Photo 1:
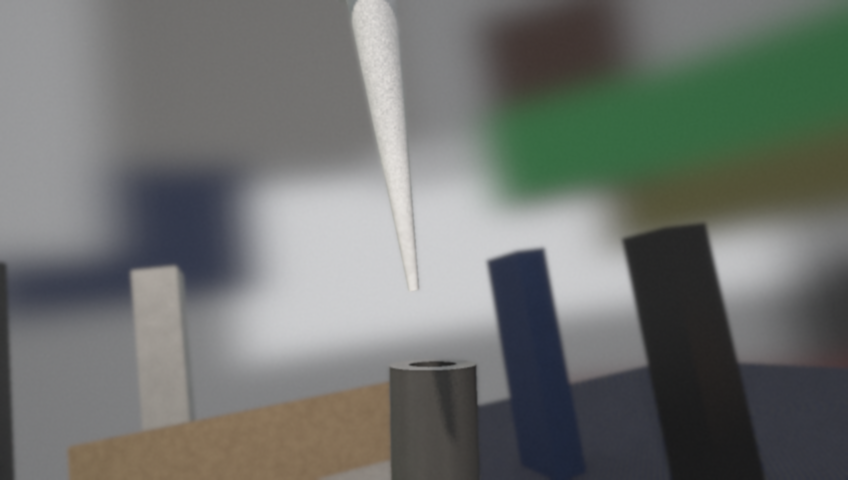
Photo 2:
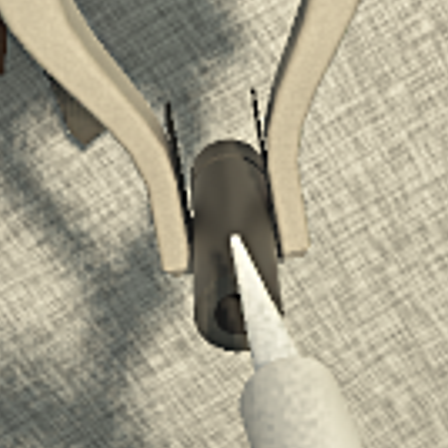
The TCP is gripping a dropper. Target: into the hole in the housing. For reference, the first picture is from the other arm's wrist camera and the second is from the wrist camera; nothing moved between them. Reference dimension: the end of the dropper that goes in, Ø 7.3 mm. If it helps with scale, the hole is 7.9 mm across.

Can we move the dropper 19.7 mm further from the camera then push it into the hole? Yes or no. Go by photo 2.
No. Swing the dropper's back end 7 degrees to the left, pivoting on its tip. Then make that move, and guide it straight in.
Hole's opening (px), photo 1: x=432, y=364
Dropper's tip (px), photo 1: x=414, y=291
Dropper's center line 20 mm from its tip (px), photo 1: x=392, y=141
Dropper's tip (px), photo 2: x=235, y=239
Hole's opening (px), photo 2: x=238, y=313
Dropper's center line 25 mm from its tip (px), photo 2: x=264, y=325
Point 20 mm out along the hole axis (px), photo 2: x=243, y=383
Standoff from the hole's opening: 11.6 mm
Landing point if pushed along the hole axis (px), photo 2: x=232, y=204
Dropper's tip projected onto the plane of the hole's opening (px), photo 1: x=415, y=384
